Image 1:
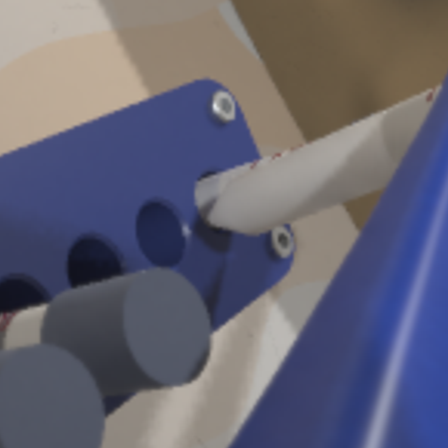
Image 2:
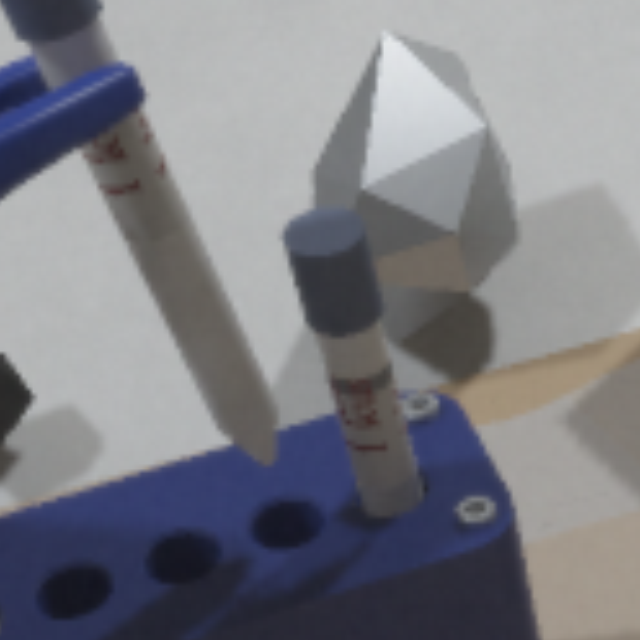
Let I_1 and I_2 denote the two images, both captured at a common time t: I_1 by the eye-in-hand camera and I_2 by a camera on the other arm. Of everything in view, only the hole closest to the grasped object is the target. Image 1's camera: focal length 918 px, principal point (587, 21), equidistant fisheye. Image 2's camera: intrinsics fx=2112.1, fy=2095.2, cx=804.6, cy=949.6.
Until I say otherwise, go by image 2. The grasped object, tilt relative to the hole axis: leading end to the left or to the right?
Right

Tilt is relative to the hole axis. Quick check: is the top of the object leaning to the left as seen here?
Yes.

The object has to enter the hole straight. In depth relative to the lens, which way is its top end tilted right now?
Away from the lens

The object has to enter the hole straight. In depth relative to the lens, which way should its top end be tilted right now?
Toward the lens

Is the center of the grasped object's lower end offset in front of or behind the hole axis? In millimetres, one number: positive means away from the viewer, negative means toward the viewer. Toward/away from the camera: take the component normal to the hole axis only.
0.1

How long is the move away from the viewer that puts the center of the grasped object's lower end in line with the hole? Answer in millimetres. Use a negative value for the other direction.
-0.1
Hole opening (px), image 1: (163, 234)
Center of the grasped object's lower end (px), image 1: (214, 218)
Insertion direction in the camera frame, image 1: [-0.91, 0.32, 0.27]
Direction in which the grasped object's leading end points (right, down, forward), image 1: [-0.84, 0.38, 0.38]
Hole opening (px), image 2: (286, 521)
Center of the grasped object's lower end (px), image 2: (268, 460)
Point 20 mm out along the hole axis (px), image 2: (248, 400)
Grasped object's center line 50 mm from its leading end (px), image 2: (99, 104)
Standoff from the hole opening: 10.3 mm
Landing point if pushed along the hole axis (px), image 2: (287, 521)
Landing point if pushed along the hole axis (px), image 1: (164, 233)
